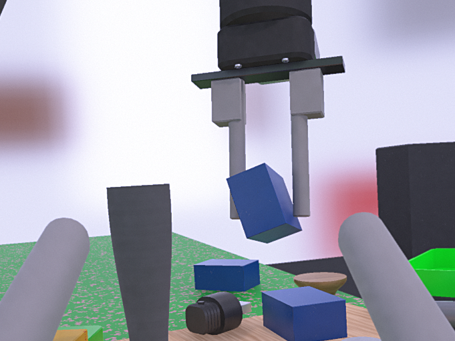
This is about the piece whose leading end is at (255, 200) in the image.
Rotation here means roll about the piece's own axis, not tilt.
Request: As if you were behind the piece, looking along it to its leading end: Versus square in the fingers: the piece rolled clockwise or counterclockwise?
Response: clockwise

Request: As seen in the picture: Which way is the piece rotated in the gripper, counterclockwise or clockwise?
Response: counterclockwise

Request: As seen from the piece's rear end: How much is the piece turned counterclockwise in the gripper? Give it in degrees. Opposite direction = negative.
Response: -19

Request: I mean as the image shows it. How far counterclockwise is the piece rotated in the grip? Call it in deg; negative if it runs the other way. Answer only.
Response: 19
